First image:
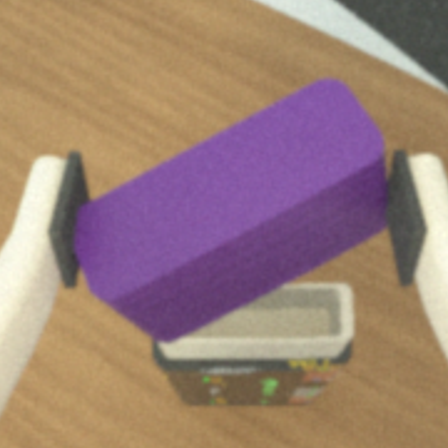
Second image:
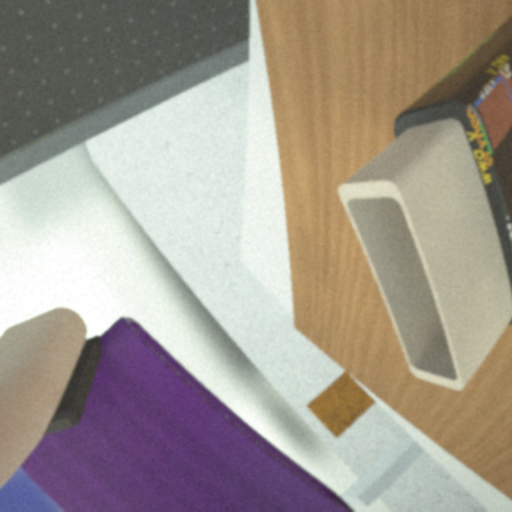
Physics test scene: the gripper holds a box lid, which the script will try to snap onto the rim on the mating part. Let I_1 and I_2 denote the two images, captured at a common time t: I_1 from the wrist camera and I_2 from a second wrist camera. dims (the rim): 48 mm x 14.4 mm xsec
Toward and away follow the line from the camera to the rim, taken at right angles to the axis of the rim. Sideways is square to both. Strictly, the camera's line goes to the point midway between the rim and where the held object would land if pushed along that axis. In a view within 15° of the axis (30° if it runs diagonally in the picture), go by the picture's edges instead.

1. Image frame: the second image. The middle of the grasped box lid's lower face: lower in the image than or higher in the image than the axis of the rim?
Higher

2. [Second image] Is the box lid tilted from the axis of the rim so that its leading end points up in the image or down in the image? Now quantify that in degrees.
Up, 9 degrees

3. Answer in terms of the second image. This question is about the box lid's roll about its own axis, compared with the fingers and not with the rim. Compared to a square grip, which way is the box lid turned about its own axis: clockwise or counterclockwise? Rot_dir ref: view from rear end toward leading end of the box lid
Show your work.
Across its leading end, its midline runs from (126, 315) to (352, 508)
Square in the fingers, that would run from (127, 325) to (325, 483)
So it's rolled about 24° counterclockwise
Final answer: Counterclockwise

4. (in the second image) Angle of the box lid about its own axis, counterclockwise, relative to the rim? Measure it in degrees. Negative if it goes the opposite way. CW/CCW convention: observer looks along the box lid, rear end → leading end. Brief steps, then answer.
Across its leading end, its midline runs from (126, 315) to (352, 508)
Matched to the rim, that would run from (127, 326) to (324, 482)
So it's rolled about 25° counterclockwise
Final answer: 25

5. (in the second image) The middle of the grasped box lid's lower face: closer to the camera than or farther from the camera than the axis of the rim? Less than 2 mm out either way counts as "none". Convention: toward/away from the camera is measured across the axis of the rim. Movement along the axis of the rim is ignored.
Farther

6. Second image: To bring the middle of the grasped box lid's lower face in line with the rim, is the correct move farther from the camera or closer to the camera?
Closer

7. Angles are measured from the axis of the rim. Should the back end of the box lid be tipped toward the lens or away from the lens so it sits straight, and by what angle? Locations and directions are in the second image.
Toward the lens, 11°
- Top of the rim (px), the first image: (254, 313)
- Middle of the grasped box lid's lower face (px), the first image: (257, 249)
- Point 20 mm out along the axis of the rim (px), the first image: (256, 290)
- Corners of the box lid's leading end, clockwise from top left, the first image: (125, 272), (351, 151), (399, 222), (156, 351)
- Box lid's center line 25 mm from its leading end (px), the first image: (224, 191)
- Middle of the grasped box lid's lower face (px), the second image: (244, 425)
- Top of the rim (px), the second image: (408, 297)
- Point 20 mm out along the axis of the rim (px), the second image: (331, 373)
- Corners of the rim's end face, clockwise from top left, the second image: (334, 185), (394, 179), (464, 392), (412, 375)
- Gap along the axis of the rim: 35.4 mm
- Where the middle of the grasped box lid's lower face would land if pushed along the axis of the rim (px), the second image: (393, 295)
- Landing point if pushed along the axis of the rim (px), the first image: (254, 298)

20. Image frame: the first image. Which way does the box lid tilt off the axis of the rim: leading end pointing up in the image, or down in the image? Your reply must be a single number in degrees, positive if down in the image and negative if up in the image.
3
